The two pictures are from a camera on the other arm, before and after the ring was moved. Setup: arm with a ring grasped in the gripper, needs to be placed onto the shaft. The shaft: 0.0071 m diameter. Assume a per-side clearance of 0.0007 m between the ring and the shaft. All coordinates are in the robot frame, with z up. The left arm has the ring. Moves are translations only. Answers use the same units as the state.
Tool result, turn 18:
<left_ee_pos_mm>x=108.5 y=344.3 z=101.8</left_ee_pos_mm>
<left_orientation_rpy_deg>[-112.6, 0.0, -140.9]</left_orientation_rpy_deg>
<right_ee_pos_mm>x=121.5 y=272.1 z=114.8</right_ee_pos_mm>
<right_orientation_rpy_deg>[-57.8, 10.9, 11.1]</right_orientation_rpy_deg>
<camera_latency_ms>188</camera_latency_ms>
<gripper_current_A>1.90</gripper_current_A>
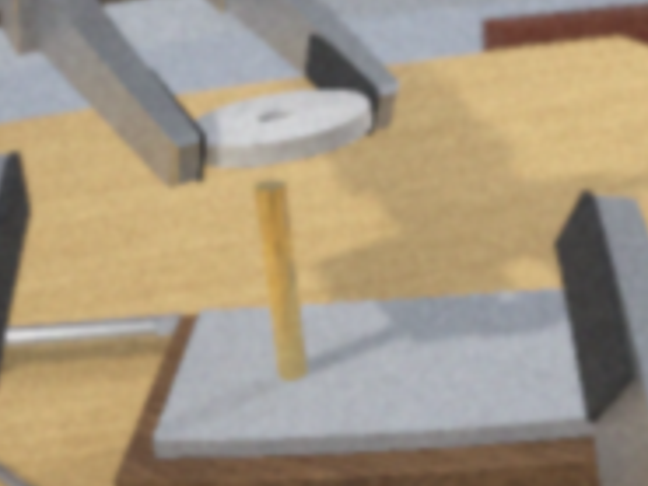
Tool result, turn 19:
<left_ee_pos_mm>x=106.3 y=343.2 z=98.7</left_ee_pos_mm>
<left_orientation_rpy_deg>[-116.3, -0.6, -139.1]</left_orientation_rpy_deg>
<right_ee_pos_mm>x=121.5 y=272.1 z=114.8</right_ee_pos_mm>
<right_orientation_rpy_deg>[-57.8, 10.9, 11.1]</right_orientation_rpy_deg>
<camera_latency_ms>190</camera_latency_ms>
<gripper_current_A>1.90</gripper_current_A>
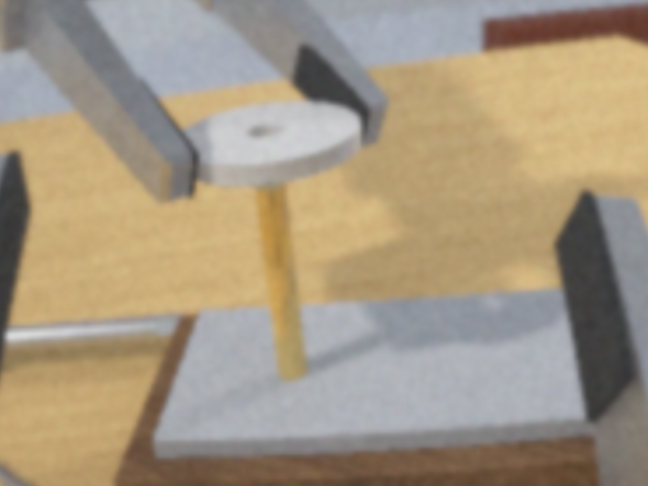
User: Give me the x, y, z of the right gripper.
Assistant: x=121.5 y=272.1 z=114.8
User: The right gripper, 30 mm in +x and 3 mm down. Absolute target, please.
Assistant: x=151.5 y=272.1 z=111.8
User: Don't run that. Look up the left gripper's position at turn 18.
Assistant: x=108.5 y=344.3 z=101.8
